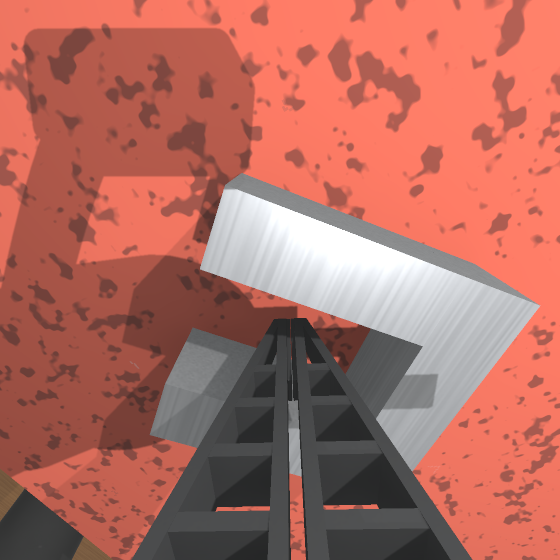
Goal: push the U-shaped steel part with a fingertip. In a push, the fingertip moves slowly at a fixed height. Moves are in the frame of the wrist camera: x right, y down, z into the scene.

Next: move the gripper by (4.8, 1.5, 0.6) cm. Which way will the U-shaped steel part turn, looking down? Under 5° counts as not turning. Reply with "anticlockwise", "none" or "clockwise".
none
